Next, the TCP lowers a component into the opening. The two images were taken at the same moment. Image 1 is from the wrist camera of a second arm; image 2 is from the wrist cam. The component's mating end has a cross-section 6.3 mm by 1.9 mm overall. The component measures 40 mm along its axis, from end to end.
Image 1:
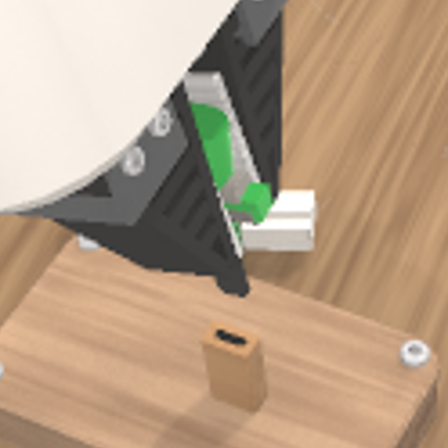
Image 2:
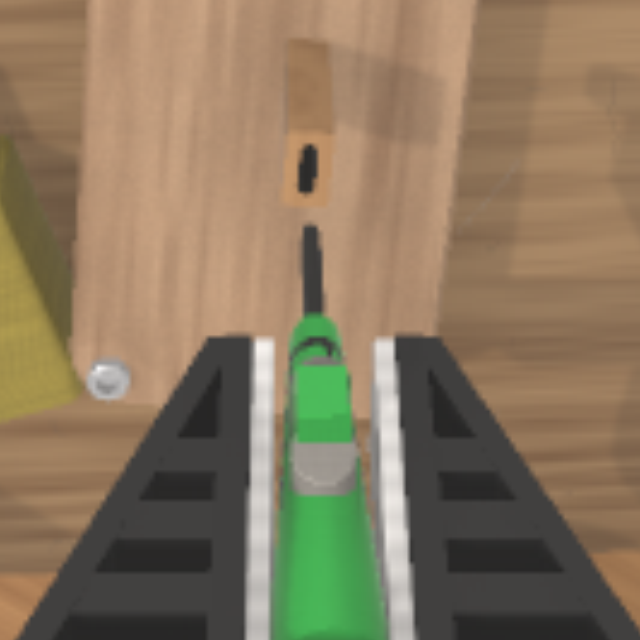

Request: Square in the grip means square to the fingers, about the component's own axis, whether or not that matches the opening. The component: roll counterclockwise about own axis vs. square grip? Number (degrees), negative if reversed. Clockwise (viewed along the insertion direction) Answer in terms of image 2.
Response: 0
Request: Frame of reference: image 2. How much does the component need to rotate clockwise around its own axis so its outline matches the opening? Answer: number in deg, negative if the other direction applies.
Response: 5
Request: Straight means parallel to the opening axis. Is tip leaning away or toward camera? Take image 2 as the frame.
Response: toward
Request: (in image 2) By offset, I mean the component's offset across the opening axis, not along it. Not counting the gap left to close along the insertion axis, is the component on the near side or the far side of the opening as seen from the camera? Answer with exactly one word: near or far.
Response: near
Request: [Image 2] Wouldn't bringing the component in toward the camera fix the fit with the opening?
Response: No
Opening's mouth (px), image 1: (230,338)
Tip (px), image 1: (235,292)
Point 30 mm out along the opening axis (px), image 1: (212,225)
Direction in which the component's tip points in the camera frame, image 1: [0.10, 0.53, 0.84]
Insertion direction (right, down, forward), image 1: [-0.01, 0.52, 0.85]
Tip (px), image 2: (310,241)
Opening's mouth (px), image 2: (307,169)
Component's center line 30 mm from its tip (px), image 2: (324,550)
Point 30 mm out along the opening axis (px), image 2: (313,397)
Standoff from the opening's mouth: 14 mm
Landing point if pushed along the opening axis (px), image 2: (308,150)
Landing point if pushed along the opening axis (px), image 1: (242,342)
